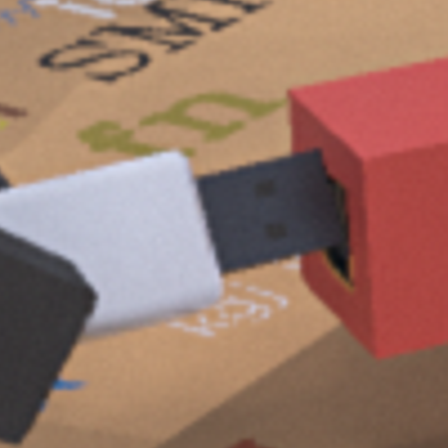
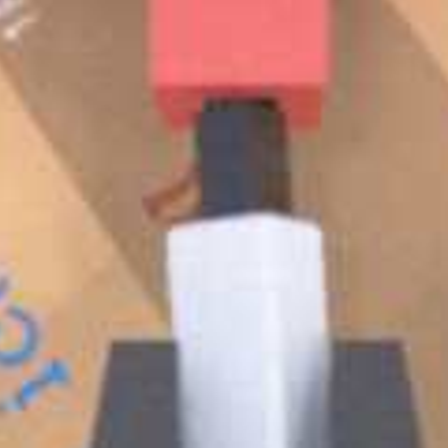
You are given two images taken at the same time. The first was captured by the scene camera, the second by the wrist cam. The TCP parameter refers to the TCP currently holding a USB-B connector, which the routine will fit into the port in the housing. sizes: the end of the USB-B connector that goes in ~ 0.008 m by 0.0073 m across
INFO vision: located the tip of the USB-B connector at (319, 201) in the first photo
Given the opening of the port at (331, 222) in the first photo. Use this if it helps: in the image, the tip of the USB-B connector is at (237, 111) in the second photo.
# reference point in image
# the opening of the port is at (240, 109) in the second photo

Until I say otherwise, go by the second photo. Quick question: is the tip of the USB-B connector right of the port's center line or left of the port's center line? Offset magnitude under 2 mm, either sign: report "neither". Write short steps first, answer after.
Tip at (237, 111), port at (240, 109)
Gap along the axis ≈ 0.8 mm
Pushed straight in, it lands at (237, 103)
Its miss has a component of 3.3 px left
Scale that way ≈ 9.65 px/mm
Offset = 3.3 / 9.65 = 0.3 mm
Answer: neither

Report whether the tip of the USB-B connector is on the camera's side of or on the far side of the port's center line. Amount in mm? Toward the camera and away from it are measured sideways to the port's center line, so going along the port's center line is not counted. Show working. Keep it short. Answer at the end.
The second photo: tip at (237, 111), port at (240, 109)
The first photo: tip at (319, 201), port at (331, 222)
Let g be the gap along the axis, d the offset away from the second photo's camera, and s the offset to the right in the second photo
s ≈ -0.3 mm
In the second photo it looks 0.2 mm out along the axis: 0.97 g + 0.26 d = 0.2
In the first photo it looks -1.9 mm across the axis (down is positive): 0.9 d + 0.44 s = -1.9
Solving: g = 0.7 mm, d = -2.0 mm
Answer: 2.0 mm to the camera's side

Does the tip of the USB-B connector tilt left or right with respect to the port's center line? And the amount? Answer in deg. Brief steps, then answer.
Tip at (237, 111)
30 mm back along its center line: (255, 402)
If it were straight, that would be at (236, 402)
The difference has a component of 18.4 px right
At about 9.74 px/mm, that's 18.4 / 9.74 = 1.9 mm
Its back end leans asin(1.9 / 30) = 4° that way, so its tip points left
Answer: 4 degrees left

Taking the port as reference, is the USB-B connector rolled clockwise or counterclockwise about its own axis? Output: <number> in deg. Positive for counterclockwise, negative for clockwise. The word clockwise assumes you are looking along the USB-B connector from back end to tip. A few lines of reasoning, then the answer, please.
Across its tip, its midline runs from (207, 117) to (268, 104)
Matched to the port, that would run from (201, 113) to (272, 109)
So it's rolled about 30° counterclockwise
Answer: +30

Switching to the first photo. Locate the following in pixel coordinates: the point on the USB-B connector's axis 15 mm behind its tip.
(150, 242)

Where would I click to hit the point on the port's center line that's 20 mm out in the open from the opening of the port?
(99, 273)

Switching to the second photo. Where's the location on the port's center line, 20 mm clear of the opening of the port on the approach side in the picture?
(240, 300)

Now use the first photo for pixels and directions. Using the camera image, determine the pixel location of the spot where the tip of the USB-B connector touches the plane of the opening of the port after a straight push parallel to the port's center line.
(328, 199)
